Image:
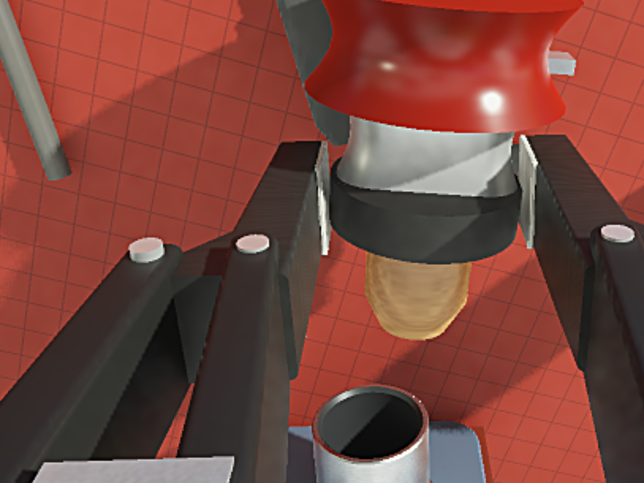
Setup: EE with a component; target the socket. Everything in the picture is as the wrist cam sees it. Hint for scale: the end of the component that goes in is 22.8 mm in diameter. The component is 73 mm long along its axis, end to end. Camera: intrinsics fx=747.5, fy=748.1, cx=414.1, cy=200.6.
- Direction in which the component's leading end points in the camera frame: [-0.08, 0.92, 0.39]
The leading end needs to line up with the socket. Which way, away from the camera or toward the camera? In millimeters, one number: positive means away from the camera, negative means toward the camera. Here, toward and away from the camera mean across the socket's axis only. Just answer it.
-0.7
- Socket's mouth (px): [370, 420]
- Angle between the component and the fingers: 91.2°
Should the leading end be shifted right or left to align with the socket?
Left
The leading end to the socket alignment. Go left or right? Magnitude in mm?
Left, 10.8 mm
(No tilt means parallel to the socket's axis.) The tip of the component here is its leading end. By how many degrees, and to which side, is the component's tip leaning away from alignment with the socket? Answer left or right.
6.0 degrees, left
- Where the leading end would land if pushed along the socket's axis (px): [415, 416]
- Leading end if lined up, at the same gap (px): [364, 324]
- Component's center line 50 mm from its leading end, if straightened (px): [407, 106]
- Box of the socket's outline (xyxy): [321, 389, 418, 455]
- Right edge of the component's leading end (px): [446, 321]
